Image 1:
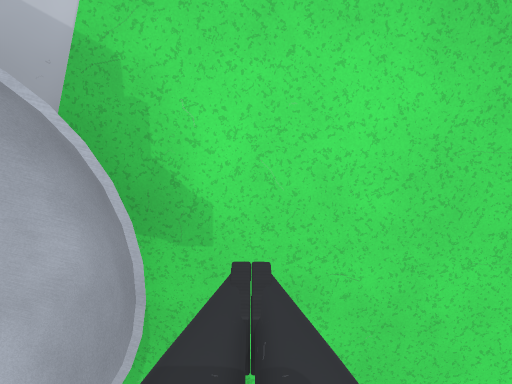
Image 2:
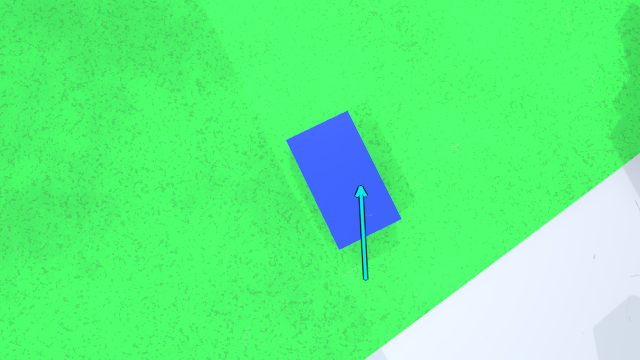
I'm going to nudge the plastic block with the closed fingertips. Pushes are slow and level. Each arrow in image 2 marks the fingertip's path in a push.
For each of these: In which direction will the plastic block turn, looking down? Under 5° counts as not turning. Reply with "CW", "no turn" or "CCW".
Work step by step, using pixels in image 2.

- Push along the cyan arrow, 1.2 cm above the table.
Center of mass: [342, 180]
Path: [365, 278] to [360, 187]
Looking along the push, its line passes 0.9 cm right of the center of mass.
Pushing on the right turns it counterclockwise.
Answer: CCW
